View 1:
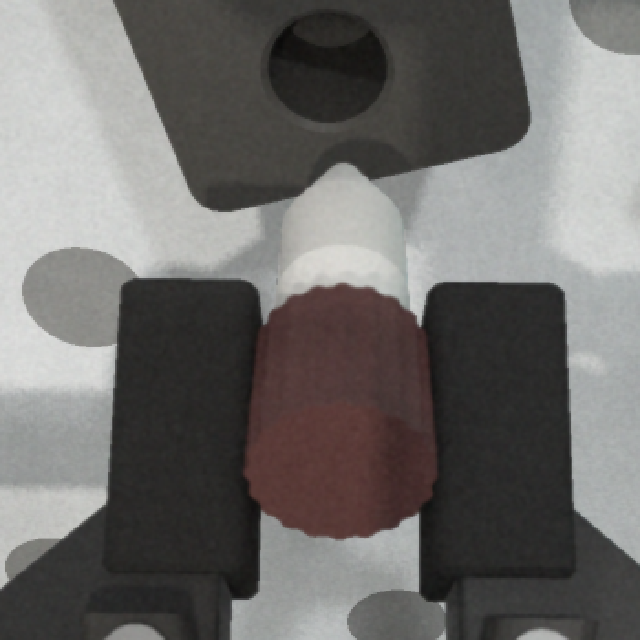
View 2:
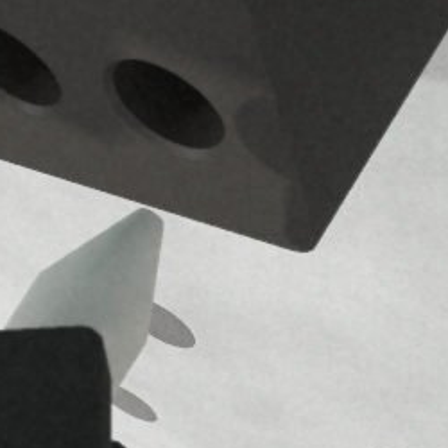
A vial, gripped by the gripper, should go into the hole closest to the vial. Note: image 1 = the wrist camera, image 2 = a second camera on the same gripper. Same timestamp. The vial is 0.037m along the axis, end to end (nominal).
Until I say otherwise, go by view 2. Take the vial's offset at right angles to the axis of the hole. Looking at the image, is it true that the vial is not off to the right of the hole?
No

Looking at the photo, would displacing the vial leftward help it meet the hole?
Yes

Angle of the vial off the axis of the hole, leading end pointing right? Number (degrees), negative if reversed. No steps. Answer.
0

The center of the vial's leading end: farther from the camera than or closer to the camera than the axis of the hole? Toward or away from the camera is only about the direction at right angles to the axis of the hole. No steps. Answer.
closer

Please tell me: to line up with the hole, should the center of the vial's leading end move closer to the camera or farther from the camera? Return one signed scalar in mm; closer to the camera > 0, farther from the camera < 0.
-3.0
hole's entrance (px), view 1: (327, 72)
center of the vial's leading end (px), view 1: (343, 175)
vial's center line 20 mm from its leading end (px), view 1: (342, 317)
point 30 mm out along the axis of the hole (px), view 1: (320, 268)
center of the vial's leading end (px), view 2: (150, 217)
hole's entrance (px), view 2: (164, 111)
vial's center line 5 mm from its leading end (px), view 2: (118, 267)
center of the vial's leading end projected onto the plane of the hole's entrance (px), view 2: (212, 121)
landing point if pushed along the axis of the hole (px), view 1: (344, 118)

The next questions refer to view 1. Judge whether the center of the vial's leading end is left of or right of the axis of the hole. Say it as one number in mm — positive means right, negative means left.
1.6
